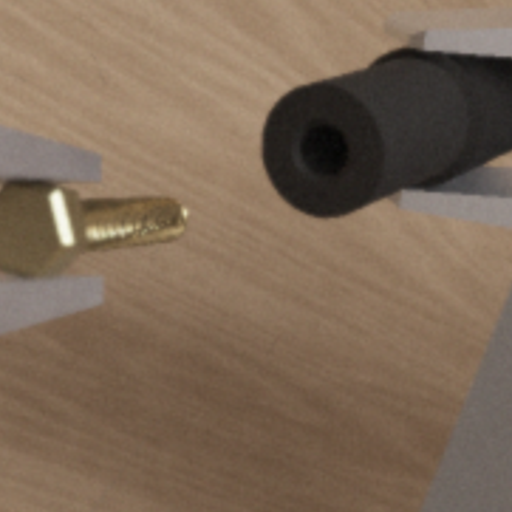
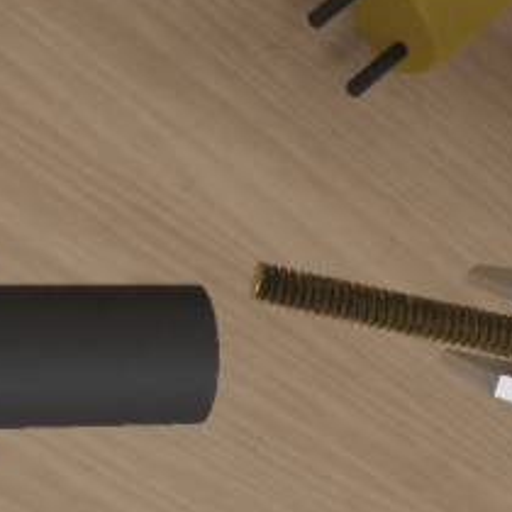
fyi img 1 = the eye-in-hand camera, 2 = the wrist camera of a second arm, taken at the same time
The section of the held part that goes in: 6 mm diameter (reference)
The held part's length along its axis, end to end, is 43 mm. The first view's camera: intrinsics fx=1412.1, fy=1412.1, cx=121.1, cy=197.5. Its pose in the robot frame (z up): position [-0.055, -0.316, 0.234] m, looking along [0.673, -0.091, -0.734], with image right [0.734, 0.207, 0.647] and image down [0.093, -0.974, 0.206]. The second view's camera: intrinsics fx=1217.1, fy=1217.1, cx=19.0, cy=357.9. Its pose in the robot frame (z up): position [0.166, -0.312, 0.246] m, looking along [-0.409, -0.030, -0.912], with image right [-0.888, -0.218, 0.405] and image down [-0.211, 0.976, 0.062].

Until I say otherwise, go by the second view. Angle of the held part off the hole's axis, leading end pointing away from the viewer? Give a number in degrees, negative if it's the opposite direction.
13

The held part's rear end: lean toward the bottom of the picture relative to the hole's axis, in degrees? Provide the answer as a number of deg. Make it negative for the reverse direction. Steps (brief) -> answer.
Leading end at (253, 281)
30 mm back along its center line: (469, 328)
If it were straight, that would be at (455, 280)
The difference has a component of 48.5 px toward the bottom of the picture
At about 7.19 px/mm, that's 48.5 / 7.19 = 6.7 mm
Its rear end leans asin(6.7 / 30) = 13° that way, so its leading end points toward the top of the picture
=> 13

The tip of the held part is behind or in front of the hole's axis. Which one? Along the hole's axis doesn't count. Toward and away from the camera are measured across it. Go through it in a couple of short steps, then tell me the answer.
The second view: leading end at (253, 281), hole at (196, 353)
The first view: leading end at (166, 219), hole at (320, 151)
Let g be the gap along the axis, d the offset away from the second view's camera, and s the offset downward in the second view
s ≈ -9.5 mm
In the second view it looks 8.0 mm out along the axis: 0.95 g - 0.3 d - 0.01 s = 8.0
In the first view it looks 21.3 mm out along the axis: 0.49 g + 0.77 d - 0.41 s = 21.3
Solving: g = 12.9 mm, d = 14.4 mm
=> Behind

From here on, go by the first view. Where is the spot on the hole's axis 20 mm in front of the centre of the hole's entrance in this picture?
(241, 180)

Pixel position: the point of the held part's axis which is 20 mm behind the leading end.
(108, 223)

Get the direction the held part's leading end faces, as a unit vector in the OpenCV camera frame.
[0.36, -0.01, 0.93]

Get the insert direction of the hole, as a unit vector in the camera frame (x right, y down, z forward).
[0.58, -0.19, 0.79]

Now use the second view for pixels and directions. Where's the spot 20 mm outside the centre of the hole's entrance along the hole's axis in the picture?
(347, 351)

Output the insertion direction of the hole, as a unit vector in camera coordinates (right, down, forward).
[-0.99, 0.01, -0.16]

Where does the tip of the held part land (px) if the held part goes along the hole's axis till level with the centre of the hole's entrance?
(163, 281)

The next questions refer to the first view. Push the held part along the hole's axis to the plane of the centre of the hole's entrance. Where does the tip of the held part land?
(219, 200)

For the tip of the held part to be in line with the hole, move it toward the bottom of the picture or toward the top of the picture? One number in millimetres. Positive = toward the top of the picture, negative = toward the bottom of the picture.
1.4

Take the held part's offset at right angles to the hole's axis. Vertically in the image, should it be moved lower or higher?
Higher

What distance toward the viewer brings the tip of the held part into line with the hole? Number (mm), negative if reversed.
17.2

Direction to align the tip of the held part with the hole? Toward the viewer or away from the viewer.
Toward
